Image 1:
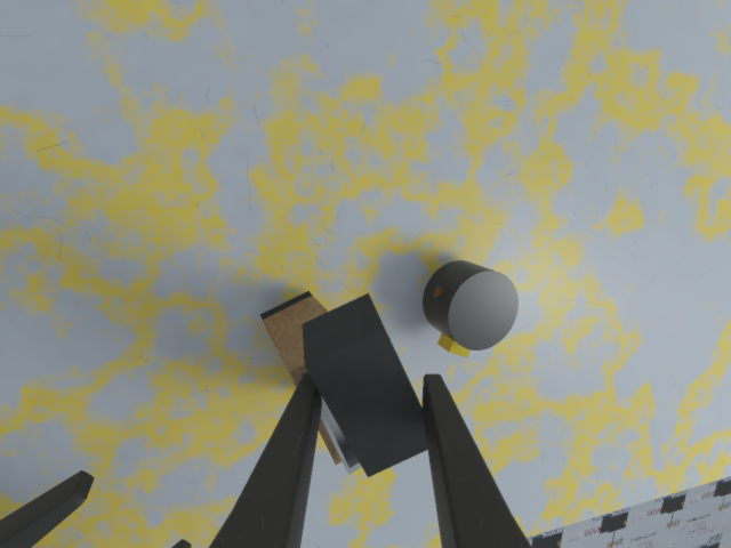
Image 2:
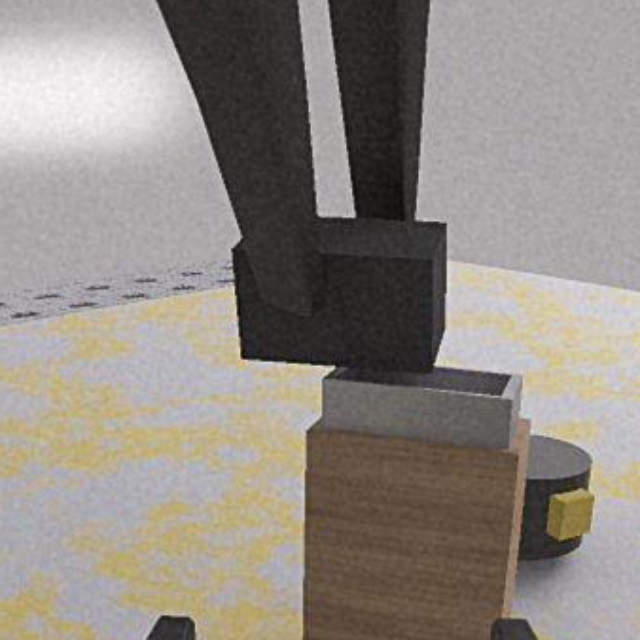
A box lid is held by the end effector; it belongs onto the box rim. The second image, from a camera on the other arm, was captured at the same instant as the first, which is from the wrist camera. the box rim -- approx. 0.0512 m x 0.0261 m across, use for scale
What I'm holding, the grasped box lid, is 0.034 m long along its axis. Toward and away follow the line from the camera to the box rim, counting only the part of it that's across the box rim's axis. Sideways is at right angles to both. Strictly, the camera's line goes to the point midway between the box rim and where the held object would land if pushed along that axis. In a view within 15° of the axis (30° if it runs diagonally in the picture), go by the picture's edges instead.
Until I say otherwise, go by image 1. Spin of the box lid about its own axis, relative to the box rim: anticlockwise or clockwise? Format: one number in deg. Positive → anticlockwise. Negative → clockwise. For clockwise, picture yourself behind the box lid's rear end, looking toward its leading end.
4
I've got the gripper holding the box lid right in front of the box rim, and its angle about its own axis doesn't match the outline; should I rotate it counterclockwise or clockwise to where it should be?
Rotate it 4° clockwise.
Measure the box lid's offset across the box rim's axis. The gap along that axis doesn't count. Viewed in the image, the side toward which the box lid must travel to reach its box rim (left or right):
Left
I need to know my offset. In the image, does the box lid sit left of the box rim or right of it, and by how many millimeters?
Right of it, 18 mm
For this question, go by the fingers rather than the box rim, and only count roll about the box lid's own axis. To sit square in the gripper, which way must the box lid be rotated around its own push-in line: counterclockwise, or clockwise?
It must be rotated clockwise, by 23 degrees.
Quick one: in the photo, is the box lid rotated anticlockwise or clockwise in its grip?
It's rotated anticlockwise in its grip.
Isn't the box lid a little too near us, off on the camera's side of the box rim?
Yes
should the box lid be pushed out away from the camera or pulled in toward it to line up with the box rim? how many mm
pushed out away from the camera, 23 mm
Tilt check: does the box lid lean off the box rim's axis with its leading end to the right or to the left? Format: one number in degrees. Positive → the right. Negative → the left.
13
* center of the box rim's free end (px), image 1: [354, 418]
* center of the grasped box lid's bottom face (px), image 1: [361, 360]
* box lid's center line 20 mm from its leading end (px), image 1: [369, 386]
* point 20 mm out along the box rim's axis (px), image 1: [371, 443]
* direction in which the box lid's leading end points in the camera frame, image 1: [-0.15, -0.32, 0.93]
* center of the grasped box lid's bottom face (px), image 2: [346, 343]
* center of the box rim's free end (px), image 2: [425, 376]
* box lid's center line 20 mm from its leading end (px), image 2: [343, 280]
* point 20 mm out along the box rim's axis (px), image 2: [429, 304]
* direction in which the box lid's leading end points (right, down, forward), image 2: [0.04, 0.86, 0.51]
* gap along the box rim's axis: 4 mm
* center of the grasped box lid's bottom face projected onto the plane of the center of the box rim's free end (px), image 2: [345, 356]
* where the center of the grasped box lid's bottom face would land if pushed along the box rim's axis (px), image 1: [358, 357]
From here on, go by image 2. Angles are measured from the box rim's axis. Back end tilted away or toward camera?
toward
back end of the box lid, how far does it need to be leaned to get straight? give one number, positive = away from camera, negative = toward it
+13°
